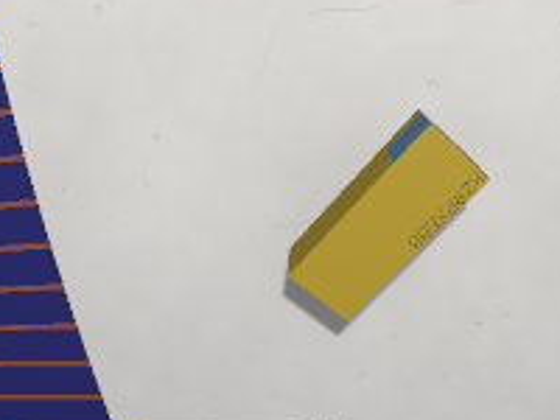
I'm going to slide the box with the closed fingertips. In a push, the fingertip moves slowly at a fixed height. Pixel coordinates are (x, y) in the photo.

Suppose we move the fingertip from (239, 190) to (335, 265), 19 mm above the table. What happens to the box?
It slides, and turns counterclockwise by about 25° (seen from above).
